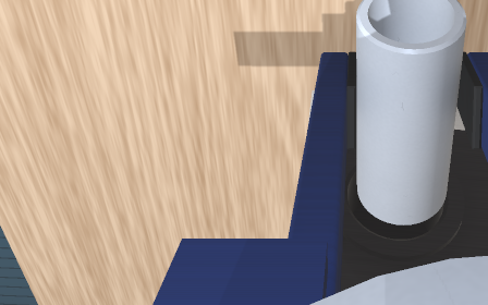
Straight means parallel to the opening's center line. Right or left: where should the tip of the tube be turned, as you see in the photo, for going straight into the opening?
left
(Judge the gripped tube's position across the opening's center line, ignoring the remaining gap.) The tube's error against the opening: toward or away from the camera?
Toward
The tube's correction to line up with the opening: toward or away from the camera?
Away
